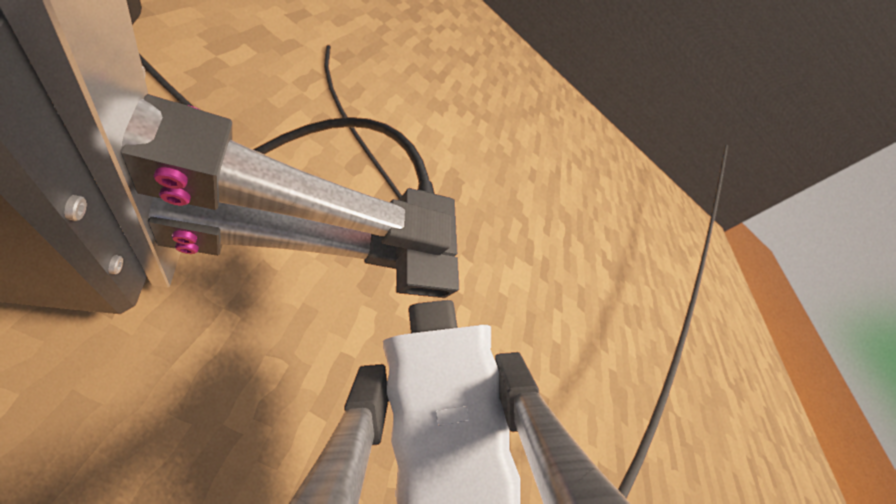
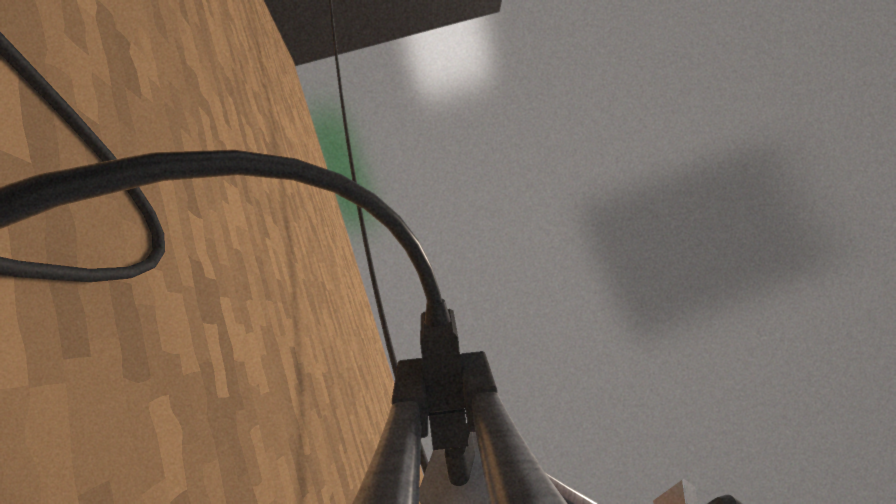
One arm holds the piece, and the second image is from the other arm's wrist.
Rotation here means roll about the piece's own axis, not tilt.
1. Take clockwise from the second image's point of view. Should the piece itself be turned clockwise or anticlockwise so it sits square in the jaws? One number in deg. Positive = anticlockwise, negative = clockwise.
-9
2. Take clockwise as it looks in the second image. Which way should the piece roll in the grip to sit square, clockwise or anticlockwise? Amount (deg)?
clockwise, 9°
